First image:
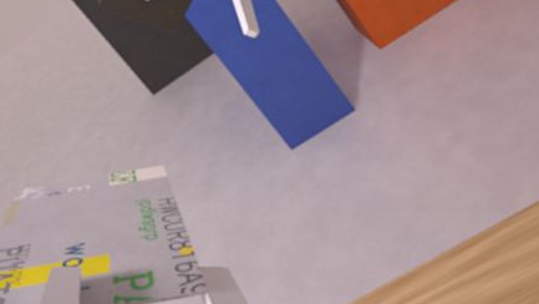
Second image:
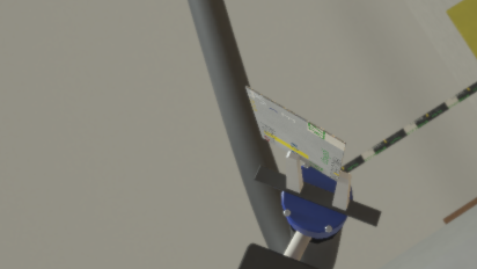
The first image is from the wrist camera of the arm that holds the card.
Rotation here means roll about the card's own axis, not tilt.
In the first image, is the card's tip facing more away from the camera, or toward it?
Away
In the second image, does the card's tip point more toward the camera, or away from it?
Toward
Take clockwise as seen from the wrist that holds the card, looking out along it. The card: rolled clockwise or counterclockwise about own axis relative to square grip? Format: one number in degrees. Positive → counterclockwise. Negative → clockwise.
10
